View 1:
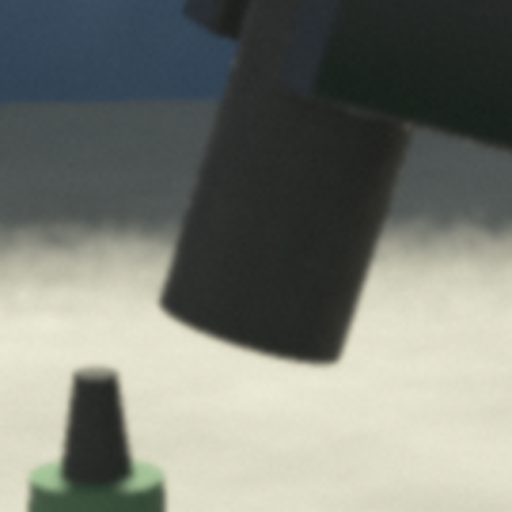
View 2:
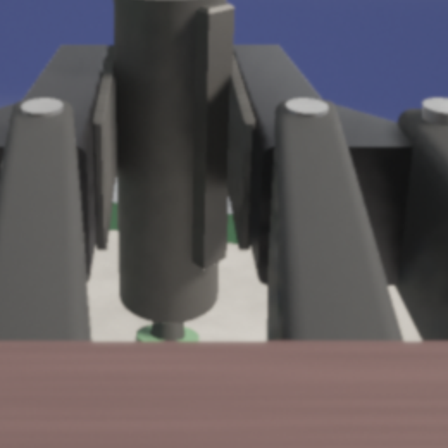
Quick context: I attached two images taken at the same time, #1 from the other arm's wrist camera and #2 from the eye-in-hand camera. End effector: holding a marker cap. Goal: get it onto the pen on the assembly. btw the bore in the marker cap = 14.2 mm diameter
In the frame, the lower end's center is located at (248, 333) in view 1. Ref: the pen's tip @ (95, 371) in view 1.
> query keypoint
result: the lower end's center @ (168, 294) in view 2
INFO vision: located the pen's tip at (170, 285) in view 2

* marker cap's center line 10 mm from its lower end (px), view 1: (284, 219)
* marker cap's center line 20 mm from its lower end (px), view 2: (169, 181)
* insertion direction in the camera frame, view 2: [-0.06, 1.00, 0.02]
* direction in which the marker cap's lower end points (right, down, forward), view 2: [0.00, 0.95, 0.31]
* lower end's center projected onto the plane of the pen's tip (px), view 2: (167, 309)
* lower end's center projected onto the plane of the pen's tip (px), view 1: (248, 362)

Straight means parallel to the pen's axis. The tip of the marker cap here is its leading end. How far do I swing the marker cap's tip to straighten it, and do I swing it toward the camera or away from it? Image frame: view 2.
17.3°, toward the camera

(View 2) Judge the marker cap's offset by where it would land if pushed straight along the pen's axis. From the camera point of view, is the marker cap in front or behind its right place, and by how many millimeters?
In front, 13.0 mm

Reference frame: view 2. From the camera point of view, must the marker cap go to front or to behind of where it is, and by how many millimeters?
To behind, 13.0 mm
